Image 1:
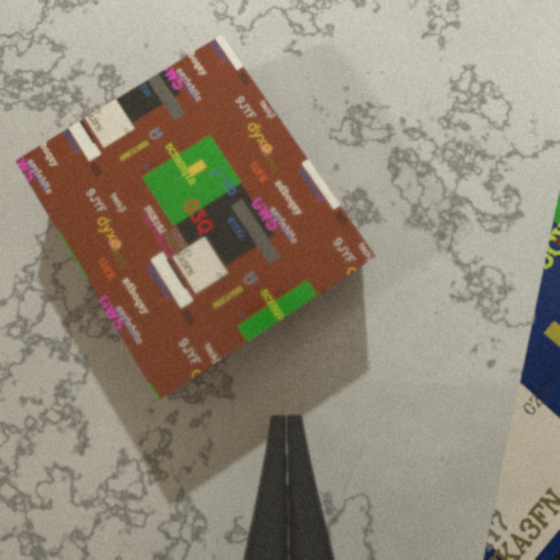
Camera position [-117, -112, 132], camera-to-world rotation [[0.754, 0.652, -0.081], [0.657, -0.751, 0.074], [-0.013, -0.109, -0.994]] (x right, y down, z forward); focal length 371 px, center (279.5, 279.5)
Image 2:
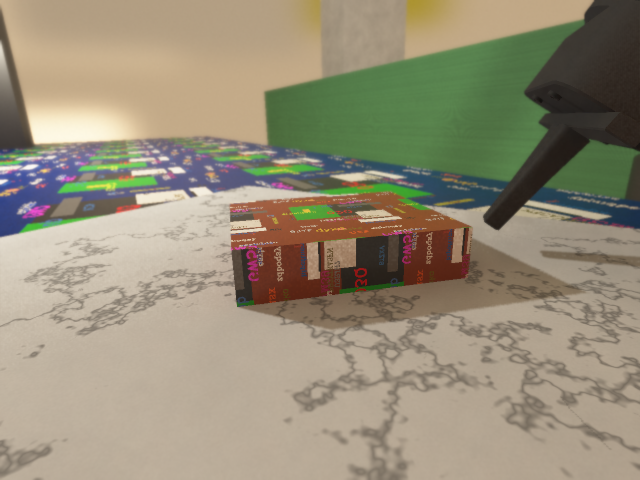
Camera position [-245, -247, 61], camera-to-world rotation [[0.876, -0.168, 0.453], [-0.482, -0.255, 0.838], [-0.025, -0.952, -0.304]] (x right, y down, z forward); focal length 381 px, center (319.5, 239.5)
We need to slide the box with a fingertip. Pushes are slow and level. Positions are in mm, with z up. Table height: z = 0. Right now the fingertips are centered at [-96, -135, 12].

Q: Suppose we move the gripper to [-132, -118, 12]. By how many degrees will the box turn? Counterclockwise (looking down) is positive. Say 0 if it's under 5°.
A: 0

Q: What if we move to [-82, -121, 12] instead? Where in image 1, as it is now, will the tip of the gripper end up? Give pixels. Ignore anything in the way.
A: [350, 415]

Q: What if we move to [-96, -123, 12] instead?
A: [312, 391]

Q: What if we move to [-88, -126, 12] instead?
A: [326, 416]

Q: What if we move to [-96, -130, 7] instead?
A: [297, 404]

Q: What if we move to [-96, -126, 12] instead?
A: [306, 398]
